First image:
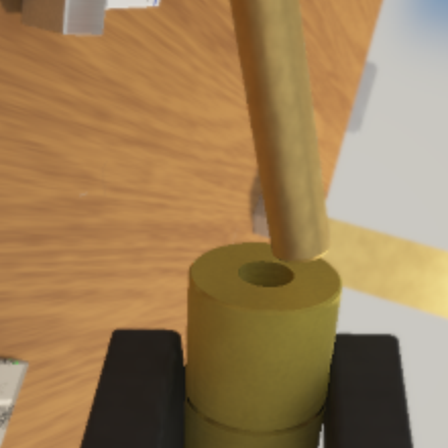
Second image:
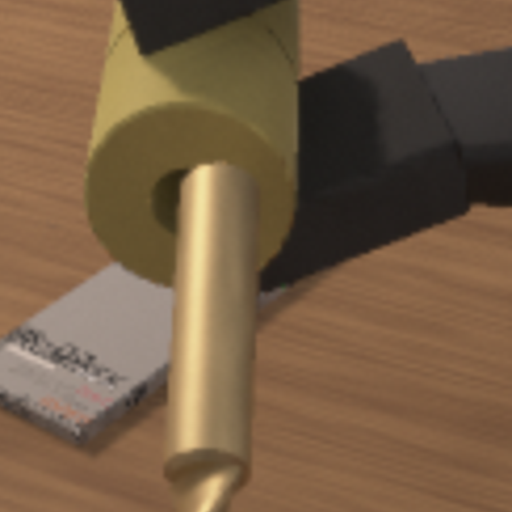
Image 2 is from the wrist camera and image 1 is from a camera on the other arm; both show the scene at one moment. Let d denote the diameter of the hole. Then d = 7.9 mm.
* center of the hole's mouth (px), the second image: [188, 203]
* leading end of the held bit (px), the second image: [220, 187]
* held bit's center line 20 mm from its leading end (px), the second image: [212, 362]
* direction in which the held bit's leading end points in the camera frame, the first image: [0.15, 0.89, 0.42]
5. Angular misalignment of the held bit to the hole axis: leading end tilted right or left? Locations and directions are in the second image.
left
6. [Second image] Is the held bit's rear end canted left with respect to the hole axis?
no
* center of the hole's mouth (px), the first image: [266, 273]
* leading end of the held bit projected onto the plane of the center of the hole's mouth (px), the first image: [297, 293]
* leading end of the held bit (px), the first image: [302, 253]
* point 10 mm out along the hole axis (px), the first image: [272, 205]
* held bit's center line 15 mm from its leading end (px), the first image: [285, 137]
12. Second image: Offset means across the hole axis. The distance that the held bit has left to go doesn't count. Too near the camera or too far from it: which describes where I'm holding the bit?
Too near the camera.
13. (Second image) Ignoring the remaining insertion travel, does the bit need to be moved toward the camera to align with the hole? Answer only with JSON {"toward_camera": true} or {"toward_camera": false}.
{"toward_camera": false}
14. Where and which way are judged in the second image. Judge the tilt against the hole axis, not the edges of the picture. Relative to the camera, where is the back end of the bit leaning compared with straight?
Away from the camera
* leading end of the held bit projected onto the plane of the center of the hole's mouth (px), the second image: [223, 152]
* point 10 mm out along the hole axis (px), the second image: [182, 264]
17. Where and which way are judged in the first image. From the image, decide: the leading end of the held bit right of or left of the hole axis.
right
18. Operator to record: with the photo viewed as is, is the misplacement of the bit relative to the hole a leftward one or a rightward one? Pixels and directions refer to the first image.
Rightward
